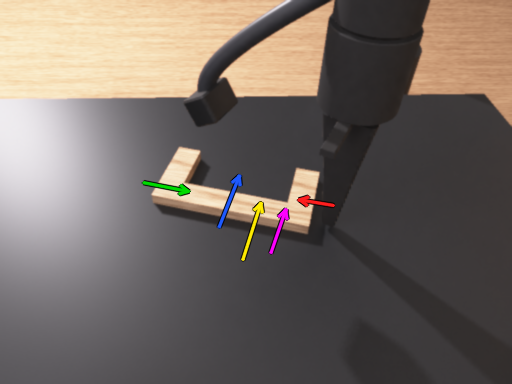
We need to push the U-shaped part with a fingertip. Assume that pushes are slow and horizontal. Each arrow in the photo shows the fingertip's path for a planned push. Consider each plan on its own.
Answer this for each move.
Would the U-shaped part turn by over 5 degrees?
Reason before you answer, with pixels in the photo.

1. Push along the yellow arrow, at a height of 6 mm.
Center of mass: (235, 194)
Path: (243, 259) to (260, 203)
Looking along the push, its line passes 26 mm right of the center of mass.
Pushing on the right turns it counterclockwise.
Answer: Yes.

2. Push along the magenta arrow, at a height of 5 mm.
Center of mass: (235, 194)
Path: (271, 252) to (285, 209)
Looking along the push, its line passes 51 mm right of the center of mass.
Pushing on the right turns it counterclockwise.
Answer: Yes.
